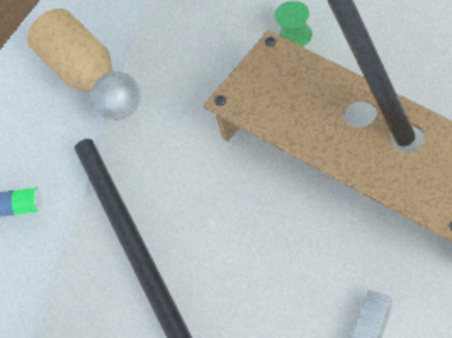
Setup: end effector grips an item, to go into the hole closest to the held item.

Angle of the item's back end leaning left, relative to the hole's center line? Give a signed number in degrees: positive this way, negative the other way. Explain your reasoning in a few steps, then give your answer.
Tip at (405, 137)
50 mm back along its center line: (368, 60)
If it were straight, that would be at (400, 66)
The difference has a component of 31.3 px left
At about 2.65 px/mm, that's 31.3 / 2.65 = 11.8 mm
Its back end leans asin(11.8 / 50) = 14° that way, so its tip points right
=> 14
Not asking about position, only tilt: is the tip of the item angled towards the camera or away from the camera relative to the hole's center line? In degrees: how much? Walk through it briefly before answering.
Tip at (405, 137)
50 mm back along its center line: (368, 60)
If it were straight, that would be at (400, 66)
The difference has a component of 10.9 px away from the camera
At about 2.15 px/mm, that's 10.9 / 2.15 = 5.1 mm
Its back end leans asin(5.1 / 50) = 6° that way, so its tip points towards the camera
=> Towards, 6°
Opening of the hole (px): (407, 137)
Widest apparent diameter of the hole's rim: 34 px
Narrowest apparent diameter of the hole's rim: 29 px
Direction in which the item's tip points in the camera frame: [0.28, 0.69, 0.66]
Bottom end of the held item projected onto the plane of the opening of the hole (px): (405, 139)
